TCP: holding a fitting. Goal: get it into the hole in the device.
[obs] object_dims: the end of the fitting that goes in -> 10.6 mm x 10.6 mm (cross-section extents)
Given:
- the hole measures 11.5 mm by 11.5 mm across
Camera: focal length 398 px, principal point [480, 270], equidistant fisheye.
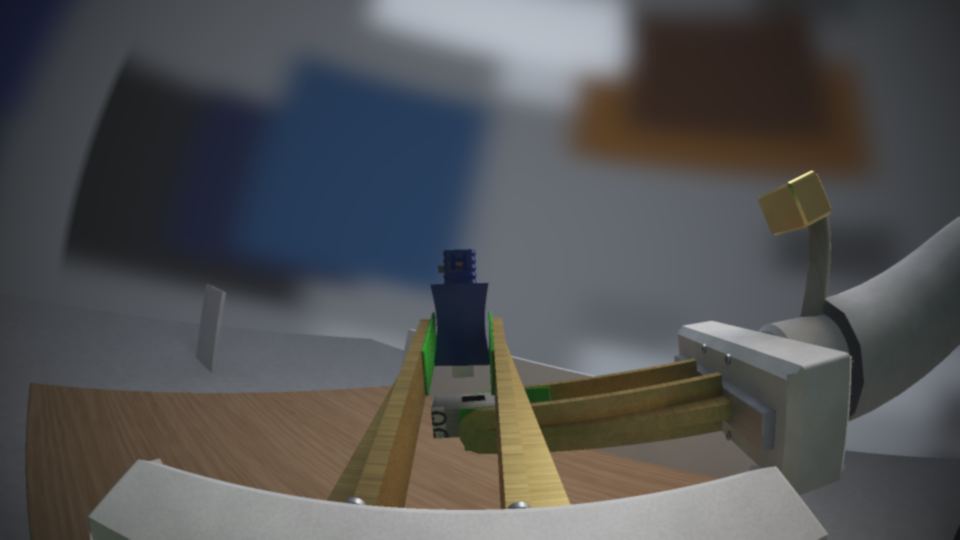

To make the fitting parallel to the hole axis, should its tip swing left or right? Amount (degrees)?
2° right
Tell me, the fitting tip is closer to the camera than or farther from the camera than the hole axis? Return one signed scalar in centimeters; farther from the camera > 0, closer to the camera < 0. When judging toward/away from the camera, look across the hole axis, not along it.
-0.08
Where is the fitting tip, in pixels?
[463, 374]
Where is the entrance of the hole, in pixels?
[473, 398]
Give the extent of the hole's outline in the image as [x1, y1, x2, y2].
[462, 394, 485, 401]
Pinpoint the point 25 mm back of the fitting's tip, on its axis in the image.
[461, 326]
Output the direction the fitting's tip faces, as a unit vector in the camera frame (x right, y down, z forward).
[0.03, 1.00, -0.03]
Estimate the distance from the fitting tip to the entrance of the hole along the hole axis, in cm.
1.29
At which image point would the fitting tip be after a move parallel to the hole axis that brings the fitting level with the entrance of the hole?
[465, 399]
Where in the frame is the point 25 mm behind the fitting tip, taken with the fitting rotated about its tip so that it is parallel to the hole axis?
[460, 326]
